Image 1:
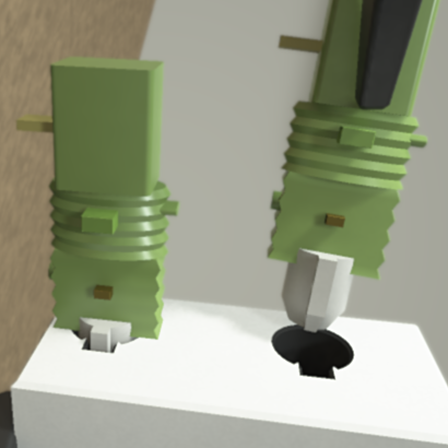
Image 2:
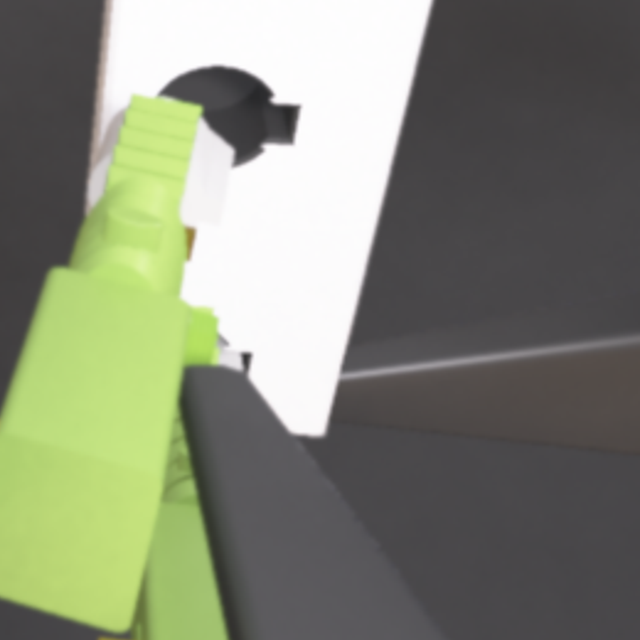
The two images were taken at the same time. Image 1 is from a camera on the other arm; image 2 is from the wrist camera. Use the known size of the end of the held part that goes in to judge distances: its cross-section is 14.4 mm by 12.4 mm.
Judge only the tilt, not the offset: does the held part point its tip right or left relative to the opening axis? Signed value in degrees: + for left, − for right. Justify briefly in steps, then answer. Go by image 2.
Tip at (163, 128)
50 mm back along its center line: (90, 422)
If it were straight, that would be at (190, 477)
The difference has a component of 91.8 px left
At about 12.12 px/mm, that's 91.8 / 12.12 = 7.6 mm
Its tail end leans asin(7.6 / 50) = 9° that way, so its tip points right
Answer: -9

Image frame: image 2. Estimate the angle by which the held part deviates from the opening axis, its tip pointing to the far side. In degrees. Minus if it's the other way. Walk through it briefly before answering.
If it were straight, the held part would be seen about 36° from end-on
It's seen about 30° from end-on
Its tail end leans 36 - 30 = 6° to the near side, so its tip points to the far side
Answer: 6

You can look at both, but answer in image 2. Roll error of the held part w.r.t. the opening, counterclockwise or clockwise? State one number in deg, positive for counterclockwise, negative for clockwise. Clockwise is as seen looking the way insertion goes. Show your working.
Across its tip, its midline runs from (122, 119) to (203, 137)
Matched to the opening, that would run from (122, 121) to (204, 135)
So it's rolled about 4° clockwise
Answer: -4
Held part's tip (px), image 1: (308, 320)
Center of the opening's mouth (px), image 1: (312, 346)
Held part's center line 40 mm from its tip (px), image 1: (354, 118)
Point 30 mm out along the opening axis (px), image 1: (336, 198)
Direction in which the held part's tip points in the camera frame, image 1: [-0.14, 0.96, 0.24]
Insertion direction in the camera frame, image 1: [-0.03, 0.92, 0.39]
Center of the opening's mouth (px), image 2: (214, 119)
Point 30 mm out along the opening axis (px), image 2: (239, 297)
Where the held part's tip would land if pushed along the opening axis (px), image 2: (162, 118)
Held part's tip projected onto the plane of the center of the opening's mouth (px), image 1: (306, 329)

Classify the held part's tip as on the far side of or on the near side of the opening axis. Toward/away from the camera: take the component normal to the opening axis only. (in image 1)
Far side

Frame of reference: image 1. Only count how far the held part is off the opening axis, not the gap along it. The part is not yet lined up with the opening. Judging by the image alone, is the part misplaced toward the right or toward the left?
Toward the left
